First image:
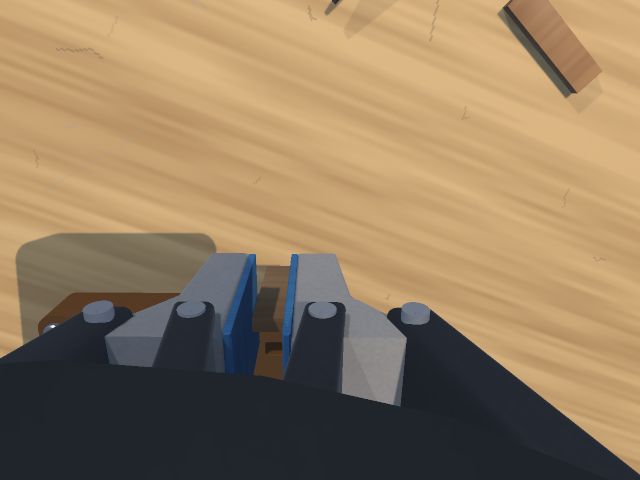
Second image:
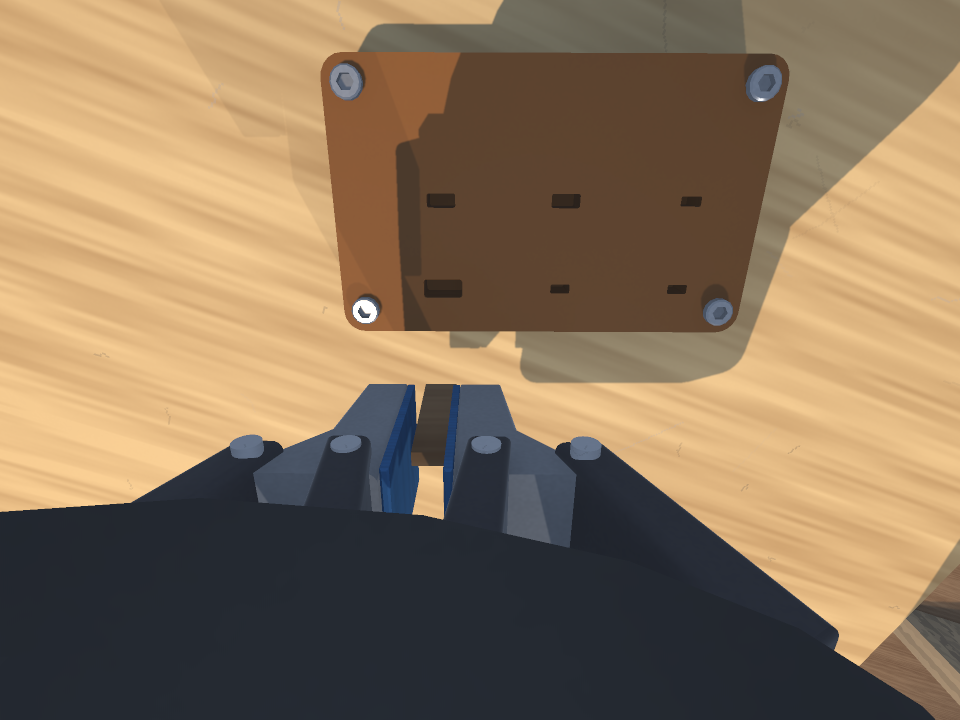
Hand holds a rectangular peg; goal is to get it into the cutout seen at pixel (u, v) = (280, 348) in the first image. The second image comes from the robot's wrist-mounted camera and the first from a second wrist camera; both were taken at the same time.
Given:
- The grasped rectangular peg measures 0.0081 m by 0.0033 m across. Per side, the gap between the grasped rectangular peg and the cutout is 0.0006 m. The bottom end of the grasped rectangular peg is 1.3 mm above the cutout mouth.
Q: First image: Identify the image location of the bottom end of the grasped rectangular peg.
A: (281, 271)
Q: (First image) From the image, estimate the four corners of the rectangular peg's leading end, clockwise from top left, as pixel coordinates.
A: (266, 265), (295, 266), (295, 276), (267, 276)
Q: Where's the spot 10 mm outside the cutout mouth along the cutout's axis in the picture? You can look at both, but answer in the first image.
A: (278, 368)
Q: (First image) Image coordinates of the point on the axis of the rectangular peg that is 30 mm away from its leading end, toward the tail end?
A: (271, 322)
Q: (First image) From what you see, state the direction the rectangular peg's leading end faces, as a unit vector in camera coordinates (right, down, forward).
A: [0.01, -0.30, 0.95]
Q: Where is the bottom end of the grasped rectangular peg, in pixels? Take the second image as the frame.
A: (441, 389)
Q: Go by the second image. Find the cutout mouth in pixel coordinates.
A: (442, 288)
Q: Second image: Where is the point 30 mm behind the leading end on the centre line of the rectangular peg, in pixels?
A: (431, 456)
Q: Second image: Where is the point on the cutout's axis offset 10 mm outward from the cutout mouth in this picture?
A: (439, 298)
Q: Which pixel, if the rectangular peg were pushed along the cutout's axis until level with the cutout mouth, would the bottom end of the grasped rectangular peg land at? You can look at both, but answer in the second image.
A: (441, 387)
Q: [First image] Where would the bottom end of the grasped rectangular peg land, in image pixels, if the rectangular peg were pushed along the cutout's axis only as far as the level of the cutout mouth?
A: (281, 269)
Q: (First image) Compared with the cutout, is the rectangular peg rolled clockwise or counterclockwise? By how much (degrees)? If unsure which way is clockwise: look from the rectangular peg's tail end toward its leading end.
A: 0°
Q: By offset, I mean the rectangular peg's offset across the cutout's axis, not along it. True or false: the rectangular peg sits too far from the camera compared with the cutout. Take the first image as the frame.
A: False
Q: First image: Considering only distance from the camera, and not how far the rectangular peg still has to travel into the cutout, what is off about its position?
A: It is too close to the camera
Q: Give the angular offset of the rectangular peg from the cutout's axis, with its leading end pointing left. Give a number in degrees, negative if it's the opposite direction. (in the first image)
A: 0
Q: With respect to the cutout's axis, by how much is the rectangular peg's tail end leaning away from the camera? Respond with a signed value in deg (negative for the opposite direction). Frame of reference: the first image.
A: -2
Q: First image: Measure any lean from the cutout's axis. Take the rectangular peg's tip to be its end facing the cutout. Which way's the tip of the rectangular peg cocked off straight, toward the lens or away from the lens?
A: Away
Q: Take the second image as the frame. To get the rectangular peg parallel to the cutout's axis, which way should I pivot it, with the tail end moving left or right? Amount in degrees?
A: Left, 1°
